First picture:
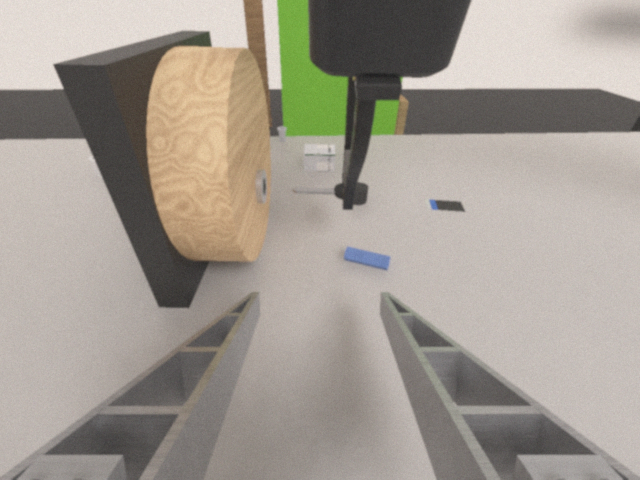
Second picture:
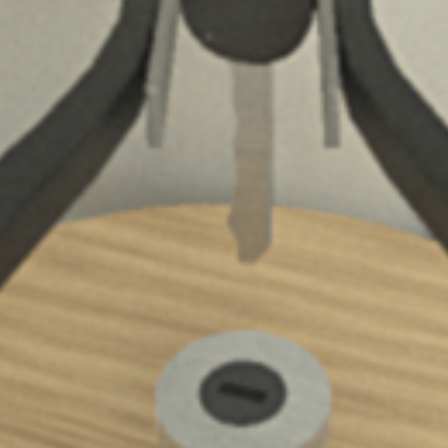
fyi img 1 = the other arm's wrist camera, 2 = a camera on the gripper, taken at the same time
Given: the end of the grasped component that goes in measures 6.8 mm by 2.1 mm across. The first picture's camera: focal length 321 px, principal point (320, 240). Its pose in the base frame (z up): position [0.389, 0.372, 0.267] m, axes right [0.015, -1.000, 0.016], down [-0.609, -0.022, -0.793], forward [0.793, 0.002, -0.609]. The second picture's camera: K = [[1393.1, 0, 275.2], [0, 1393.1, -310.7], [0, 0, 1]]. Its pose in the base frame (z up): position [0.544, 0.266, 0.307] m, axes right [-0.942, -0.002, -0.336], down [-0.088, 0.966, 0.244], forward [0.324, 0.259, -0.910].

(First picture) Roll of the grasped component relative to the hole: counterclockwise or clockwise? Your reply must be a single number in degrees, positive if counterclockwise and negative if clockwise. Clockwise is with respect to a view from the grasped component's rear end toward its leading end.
6
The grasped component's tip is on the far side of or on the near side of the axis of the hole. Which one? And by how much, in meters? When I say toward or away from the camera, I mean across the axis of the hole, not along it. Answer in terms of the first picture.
0.001 m to the far side
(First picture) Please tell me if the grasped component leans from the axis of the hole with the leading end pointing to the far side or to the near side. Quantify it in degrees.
1° to the near side
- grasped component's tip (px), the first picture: (292, 189)
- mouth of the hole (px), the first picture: (264, 186)
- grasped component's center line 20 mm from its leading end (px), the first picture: (319, 190)
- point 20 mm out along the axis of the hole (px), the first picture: (290, 187)
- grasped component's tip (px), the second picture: (247, 258)
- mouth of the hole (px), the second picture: (242, 392)
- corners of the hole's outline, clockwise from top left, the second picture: (222, 380), (269, 392), (263, 404), (216, 392)
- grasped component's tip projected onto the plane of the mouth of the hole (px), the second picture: (248, 384)
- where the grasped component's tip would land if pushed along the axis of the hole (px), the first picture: (264, 188)
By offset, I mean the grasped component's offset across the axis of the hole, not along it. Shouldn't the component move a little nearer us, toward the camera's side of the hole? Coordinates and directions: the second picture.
Yes
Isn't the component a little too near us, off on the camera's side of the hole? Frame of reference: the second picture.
No
